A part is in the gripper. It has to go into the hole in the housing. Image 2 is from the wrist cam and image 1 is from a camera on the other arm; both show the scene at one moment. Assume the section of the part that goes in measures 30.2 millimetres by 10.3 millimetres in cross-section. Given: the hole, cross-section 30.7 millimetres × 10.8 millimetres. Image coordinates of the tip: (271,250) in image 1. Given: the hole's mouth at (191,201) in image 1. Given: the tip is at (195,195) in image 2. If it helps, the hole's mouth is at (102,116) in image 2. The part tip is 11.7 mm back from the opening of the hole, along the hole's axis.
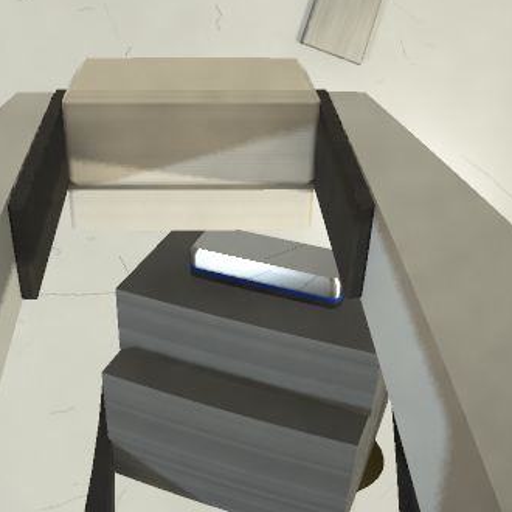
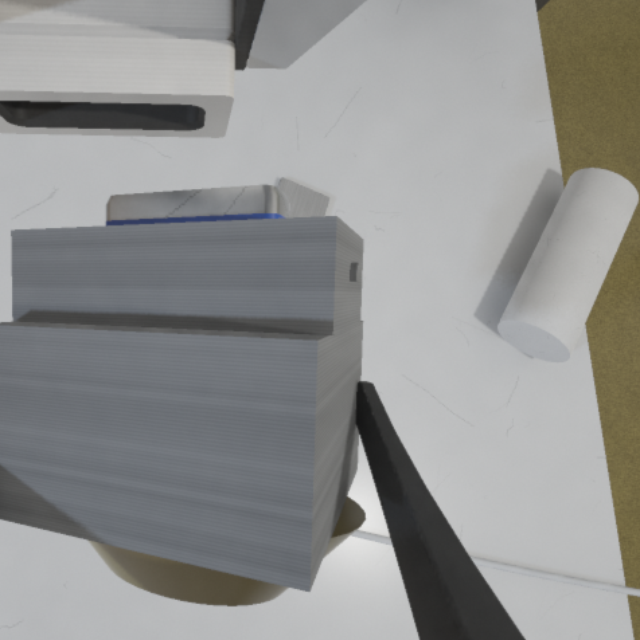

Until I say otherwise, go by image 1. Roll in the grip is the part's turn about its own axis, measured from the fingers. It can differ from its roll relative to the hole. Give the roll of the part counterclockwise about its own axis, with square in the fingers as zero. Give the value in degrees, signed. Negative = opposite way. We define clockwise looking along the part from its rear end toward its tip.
+25

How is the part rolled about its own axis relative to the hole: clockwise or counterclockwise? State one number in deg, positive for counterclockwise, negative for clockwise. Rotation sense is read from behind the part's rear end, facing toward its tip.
+25

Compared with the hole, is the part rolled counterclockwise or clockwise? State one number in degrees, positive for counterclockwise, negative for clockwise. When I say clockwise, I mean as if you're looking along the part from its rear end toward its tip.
+25

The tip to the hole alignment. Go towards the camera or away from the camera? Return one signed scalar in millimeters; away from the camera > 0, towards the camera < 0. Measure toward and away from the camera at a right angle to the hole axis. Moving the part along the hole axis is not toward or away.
-3.1

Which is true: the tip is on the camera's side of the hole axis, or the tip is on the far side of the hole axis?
Far side

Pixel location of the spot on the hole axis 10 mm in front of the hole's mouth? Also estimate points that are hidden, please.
(191,249)

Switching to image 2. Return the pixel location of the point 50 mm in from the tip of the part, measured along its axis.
(192,487)

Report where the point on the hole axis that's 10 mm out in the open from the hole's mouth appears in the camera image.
(102,180)

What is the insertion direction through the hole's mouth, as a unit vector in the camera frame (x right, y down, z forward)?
[0.01, -1.00, -0.08]

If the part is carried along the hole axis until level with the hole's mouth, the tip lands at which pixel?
(196,123)

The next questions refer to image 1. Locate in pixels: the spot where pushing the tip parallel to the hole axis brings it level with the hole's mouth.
(274,195)
